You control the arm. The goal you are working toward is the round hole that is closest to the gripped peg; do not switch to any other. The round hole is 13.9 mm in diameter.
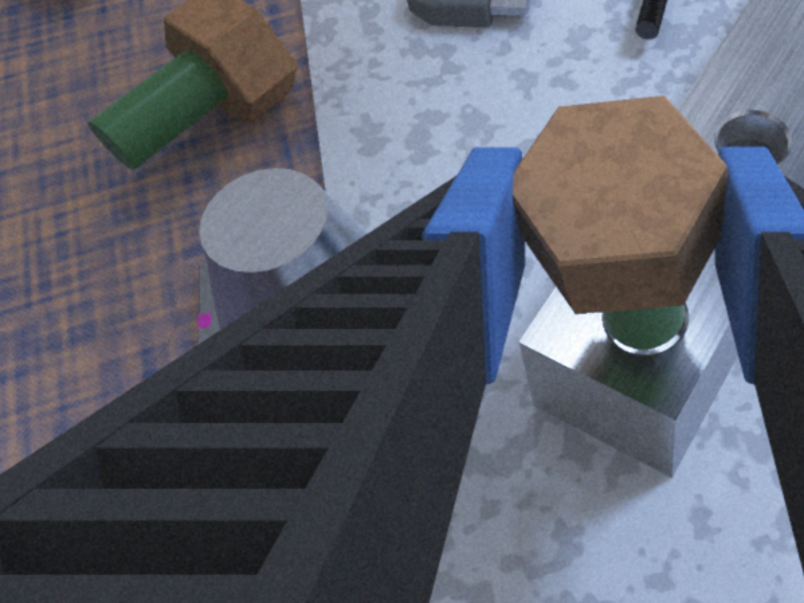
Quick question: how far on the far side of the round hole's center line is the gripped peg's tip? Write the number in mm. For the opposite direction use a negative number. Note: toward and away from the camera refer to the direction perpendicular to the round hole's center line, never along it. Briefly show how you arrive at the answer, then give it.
Tip at (644, 312), round hole at (645, 316)
Gap along the axis ≈ 5.6 mm
Pushed straight in, it lands at (644, 328)
Its miss has a component of 12.0 px towards the camera
Scale that way ≈ 5.1 px/mm
Offset = 12.0 / 5.1 = 2.4 mm
Final answer: -2.4
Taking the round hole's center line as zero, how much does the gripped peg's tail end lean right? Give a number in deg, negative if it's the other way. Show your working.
Tip at (644, 312)
30 mm back along its center line: (623, 217)
If it were straight, that would be at (644, 211)
The difference has a component of 21.1 px left
At about 6.99 px/mm, that's 21.1 / 6.99 = 3.0 mm
Its tail end leans asin(3.0 / 30) = 6° that way, so its tip points right
Final answer: -6
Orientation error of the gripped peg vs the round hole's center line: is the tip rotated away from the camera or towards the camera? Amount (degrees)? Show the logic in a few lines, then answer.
If it were straight, the gripped peg would be seen about 29° from end-on
It's seen about 28° from end-on
Its tail end leans 29 - 28 = 1° towards the camera, so its tip points away from the camera
Final answer: Away, 1°
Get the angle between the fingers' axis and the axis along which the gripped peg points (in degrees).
51°
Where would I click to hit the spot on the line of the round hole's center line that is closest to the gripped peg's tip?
(645, 300)
